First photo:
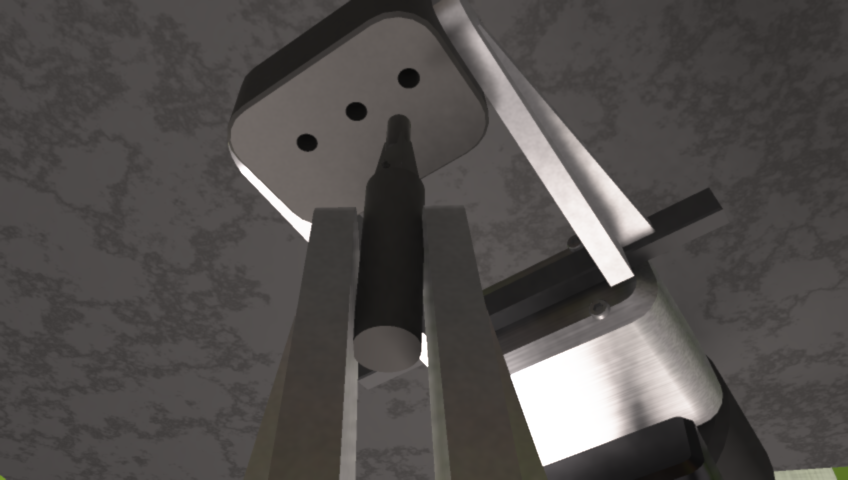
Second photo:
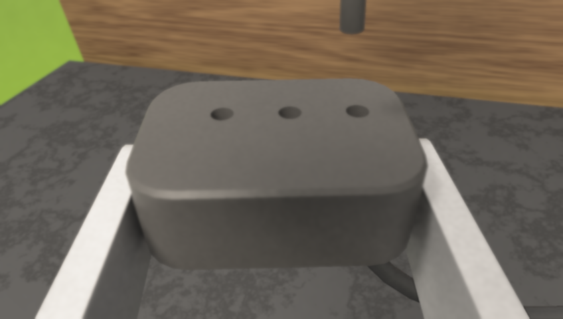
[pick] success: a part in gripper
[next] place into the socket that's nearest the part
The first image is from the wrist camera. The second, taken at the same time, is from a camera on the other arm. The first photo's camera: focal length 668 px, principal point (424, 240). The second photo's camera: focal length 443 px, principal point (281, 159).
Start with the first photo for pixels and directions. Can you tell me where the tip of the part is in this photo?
(399, 124)
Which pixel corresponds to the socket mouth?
(408, 78)
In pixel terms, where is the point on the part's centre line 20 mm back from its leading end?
(395, 199)
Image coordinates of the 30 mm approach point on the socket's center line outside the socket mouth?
(416, 177)
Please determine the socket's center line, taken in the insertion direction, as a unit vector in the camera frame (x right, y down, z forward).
[-0.05, -0.65, 0.76]
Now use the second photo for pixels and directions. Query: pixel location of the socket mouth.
(357, 111)
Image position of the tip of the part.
(351, 29)
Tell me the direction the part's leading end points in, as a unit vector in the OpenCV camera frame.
[0.05, 0.80, 0.60]
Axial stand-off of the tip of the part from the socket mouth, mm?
14 mm
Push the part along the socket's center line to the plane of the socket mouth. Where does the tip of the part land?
(344, 109)
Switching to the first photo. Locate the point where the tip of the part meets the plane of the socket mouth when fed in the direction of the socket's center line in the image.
(397, 82)
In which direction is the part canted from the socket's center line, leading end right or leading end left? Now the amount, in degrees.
3° right
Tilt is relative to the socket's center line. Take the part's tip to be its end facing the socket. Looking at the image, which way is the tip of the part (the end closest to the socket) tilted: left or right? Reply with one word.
right
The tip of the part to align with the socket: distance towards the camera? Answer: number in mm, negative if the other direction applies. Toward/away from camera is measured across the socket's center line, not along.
1
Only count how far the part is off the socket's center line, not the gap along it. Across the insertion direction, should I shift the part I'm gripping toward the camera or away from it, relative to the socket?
I should shift it toward the camera.
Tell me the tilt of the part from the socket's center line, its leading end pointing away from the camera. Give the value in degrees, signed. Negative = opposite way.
0
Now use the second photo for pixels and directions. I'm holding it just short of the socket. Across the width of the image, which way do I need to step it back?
To the right.
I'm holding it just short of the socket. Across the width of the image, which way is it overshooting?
To the left.
